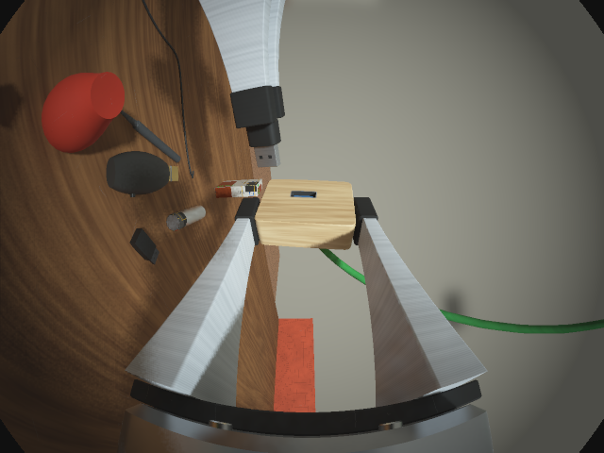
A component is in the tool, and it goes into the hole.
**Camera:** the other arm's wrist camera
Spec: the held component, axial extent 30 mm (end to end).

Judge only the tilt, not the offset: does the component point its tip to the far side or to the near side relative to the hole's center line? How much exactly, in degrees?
11 deg to the near side

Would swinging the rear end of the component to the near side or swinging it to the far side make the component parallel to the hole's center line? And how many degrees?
11 deg to the near side

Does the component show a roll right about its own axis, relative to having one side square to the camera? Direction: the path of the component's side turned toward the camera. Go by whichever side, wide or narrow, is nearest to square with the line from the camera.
no

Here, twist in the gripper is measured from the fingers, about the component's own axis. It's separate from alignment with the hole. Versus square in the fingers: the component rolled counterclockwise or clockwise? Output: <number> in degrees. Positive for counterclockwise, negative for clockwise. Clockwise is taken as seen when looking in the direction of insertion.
-11

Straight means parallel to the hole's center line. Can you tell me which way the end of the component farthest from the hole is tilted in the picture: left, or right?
Left

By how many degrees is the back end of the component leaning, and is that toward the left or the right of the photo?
4°, toward the left.

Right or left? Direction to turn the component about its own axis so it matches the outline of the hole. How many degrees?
11 deg right

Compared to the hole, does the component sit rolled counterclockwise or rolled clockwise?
clockwise

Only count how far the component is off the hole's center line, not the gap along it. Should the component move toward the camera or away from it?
toward

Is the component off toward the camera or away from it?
away

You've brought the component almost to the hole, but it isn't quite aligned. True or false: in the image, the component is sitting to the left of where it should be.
True

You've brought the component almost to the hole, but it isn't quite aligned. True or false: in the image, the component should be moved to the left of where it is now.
False

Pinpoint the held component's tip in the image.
(269, 165)

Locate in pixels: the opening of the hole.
(303, 194)

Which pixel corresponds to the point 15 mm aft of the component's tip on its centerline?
(264, 138)

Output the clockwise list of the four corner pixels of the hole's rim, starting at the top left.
(291, 190), (316, 191), (315, 197), (290, 196)

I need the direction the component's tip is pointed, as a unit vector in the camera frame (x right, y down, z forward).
[0.11, 0.82, 0.56]

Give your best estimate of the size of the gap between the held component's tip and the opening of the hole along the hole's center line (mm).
9.3

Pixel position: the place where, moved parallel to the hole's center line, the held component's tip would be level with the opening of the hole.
(270, 180)

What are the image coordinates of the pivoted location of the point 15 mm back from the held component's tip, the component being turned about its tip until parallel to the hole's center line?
(266, 140)
